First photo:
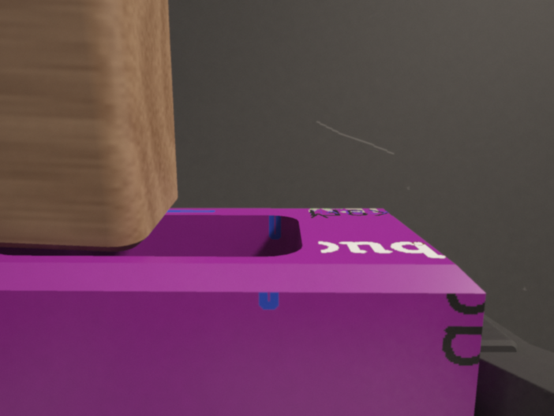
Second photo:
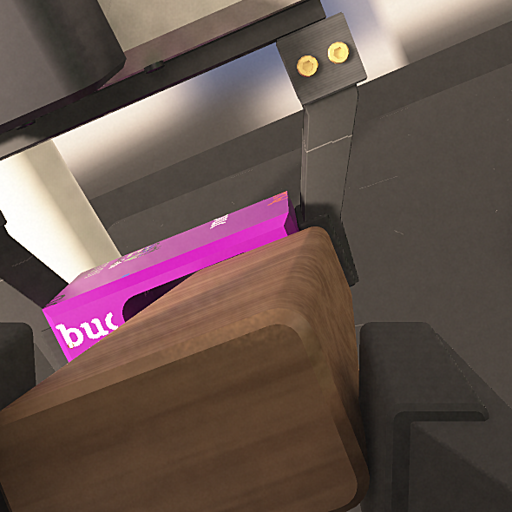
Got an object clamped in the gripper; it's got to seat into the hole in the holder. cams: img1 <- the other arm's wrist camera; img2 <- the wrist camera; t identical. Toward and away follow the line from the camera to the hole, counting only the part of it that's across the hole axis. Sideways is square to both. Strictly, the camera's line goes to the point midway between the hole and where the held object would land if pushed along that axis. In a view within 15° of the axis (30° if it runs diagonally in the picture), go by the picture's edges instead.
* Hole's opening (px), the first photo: (167, 231)
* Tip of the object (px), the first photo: (38, 217)
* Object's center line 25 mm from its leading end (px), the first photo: (2, 19)
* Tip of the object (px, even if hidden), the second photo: (271, 288)
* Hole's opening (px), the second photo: (207, 317)
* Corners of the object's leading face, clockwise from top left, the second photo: (194, 277), (320, 228), (349, 300), (222, 347)
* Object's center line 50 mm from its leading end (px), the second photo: (235, 350)
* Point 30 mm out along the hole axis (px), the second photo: (189, 374)
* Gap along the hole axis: 2.2 mm
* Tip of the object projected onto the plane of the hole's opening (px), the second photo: (271, 285)
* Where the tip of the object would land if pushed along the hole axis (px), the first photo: (40, 233)
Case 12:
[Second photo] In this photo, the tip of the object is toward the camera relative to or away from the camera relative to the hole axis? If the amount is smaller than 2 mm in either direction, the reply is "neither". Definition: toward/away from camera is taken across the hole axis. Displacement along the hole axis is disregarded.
Toward
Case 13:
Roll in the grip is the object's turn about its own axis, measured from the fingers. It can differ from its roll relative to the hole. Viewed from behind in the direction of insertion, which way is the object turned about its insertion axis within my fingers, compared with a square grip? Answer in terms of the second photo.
Anticlockwise
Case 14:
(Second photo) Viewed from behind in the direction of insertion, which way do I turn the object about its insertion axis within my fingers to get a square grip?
Clockwise
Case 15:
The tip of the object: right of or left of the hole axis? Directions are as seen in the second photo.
Right
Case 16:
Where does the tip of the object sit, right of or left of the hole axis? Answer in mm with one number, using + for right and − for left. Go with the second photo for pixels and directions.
13.9
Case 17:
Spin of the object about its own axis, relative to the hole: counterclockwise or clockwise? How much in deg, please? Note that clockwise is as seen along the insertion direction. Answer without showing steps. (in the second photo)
0°
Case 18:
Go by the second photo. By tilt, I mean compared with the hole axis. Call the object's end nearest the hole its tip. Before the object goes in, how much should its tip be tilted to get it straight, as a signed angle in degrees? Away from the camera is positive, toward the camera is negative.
-7°
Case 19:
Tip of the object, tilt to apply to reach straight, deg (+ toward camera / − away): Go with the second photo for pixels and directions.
7°
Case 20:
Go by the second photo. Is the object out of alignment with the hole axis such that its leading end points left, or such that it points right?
Right
